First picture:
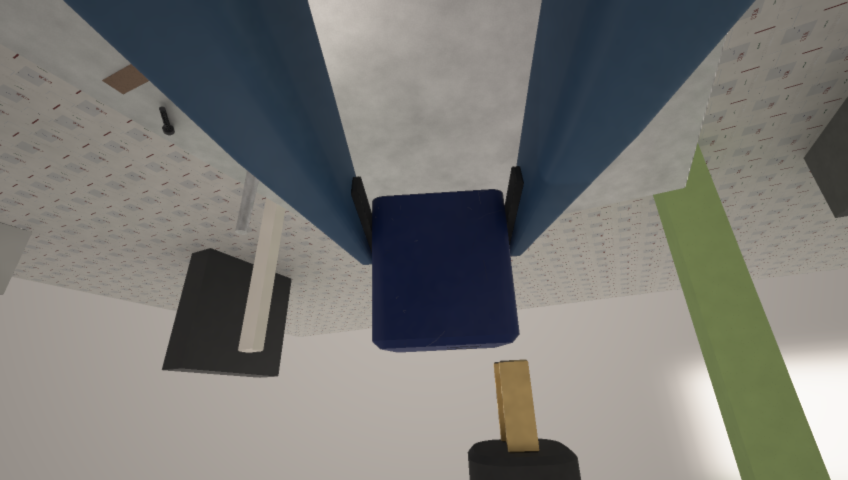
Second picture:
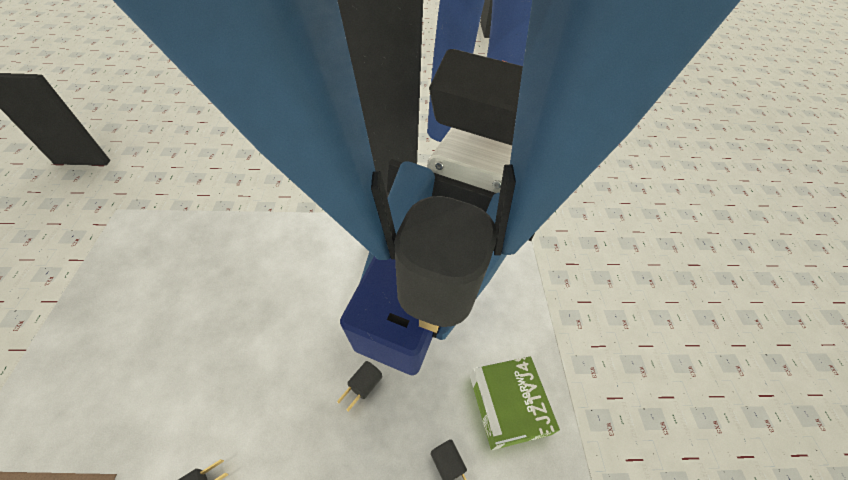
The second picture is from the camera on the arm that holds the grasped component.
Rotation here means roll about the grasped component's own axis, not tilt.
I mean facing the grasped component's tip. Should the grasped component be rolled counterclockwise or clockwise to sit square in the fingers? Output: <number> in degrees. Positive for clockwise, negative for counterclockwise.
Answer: 21
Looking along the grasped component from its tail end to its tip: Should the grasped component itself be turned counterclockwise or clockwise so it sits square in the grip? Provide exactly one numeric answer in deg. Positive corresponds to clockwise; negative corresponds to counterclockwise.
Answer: -21
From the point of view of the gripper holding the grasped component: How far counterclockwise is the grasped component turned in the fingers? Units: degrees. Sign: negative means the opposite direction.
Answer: -21
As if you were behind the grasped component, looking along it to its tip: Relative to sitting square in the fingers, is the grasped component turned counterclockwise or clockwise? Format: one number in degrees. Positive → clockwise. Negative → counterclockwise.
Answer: 21
